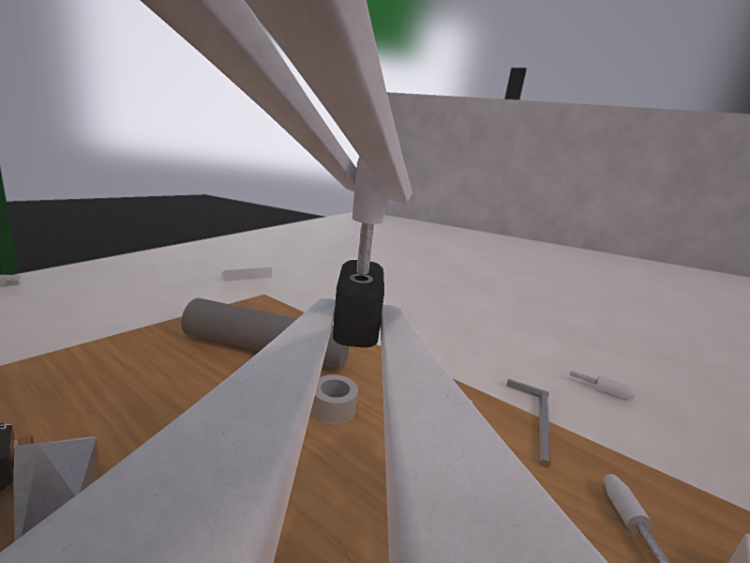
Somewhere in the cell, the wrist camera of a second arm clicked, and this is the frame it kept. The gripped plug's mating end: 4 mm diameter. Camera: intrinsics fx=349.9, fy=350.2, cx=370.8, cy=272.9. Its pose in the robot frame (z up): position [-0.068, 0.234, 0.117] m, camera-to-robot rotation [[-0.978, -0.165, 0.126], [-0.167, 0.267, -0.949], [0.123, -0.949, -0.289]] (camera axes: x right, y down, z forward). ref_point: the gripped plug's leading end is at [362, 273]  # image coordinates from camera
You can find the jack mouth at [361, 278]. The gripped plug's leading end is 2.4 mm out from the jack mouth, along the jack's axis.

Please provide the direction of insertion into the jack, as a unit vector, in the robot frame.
[0.00, -0.09, -1.00]
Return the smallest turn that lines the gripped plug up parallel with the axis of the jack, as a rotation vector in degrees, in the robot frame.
[0, 0, 0]
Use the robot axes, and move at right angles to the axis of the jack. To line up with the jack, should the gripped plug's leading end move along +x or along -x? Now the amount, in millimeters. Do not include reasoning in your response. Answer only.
0 mm
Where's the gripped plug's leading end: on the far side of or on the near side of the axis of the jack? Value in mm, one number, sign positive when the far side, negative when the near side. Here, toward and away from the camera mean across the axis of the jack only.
-2
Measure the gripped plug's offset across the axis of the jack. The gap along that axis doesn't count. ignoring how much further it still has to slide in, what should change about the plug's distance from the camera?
make it farther
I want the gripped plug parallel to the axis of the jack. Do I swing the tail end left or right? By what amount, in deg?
0.0°
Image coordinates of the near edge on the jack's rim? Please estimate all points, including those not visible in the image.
[361, 281]
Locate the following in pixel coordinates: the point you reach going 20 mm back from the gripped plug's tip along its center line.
[368, 213]
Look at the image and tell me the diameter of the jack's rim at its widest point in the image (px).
14
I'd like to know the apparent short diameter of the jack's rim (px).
6
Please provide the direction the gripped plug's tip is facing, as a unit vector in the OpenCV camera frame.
[-0.11, 0.92, 0.38]
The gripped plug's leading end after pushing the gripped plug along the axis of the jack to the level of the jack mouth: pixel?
[361, 280]
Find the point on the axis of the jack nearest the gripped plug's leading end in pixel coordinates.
[362, 271]
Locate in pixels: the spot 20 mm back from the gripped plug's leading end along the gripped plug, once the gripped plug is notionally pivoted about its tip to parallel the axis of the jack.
[368, 213]
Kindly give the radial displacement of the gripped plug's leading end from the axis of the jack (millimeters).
2
